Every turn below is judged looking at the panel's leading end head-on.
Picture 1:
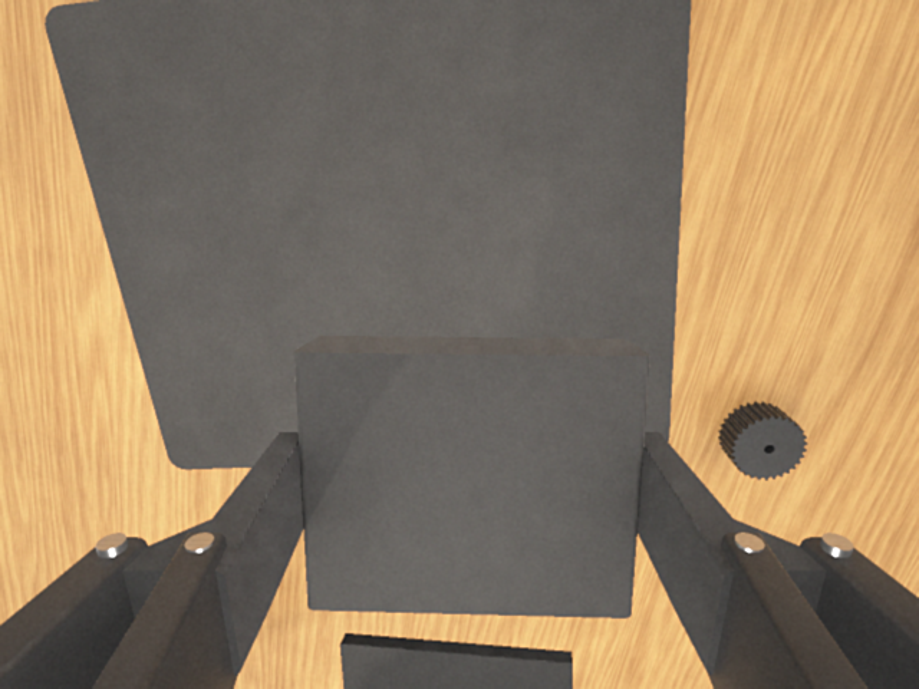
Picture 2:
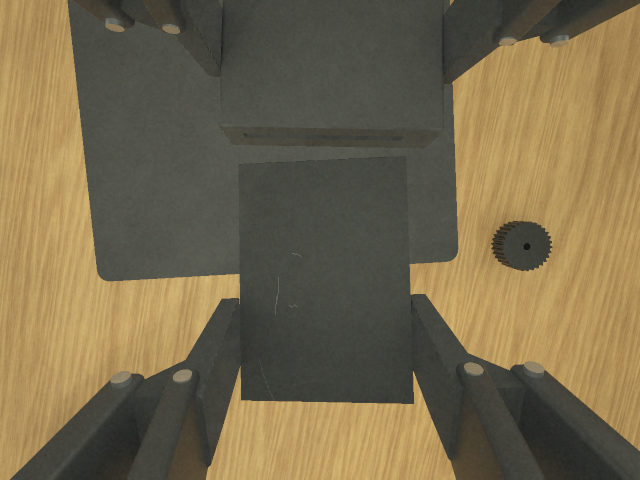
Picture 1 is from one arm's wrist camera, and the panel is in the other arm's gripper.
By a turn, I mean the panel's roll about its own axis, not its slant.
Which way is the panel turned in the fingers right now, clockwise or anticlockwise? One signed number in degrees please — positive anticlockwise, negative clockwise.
-7
